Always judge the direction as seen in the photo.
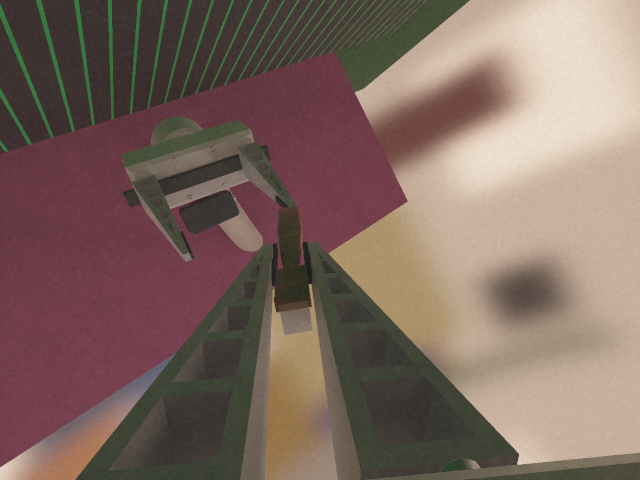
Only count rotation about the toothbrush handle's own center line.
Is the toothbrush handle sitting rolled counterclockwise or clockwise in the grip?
Counterclockwise
